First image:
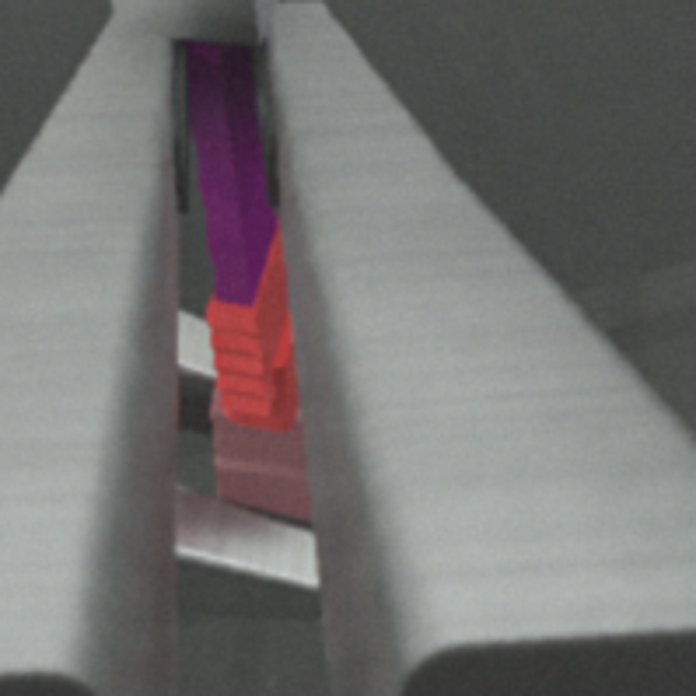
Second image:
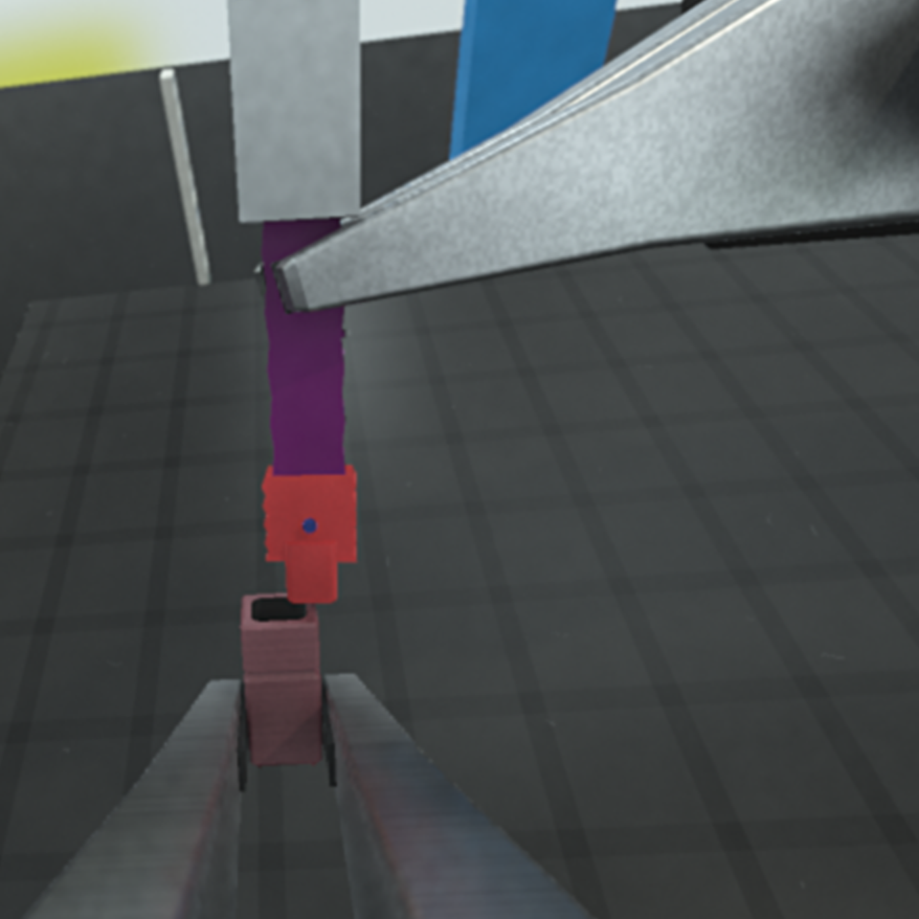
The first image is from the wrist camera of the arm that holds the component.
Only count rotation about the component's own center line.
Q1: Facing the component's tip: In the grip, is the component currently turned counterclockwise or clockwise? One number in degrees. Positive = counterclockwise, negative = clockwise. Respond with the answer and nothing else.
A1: 18
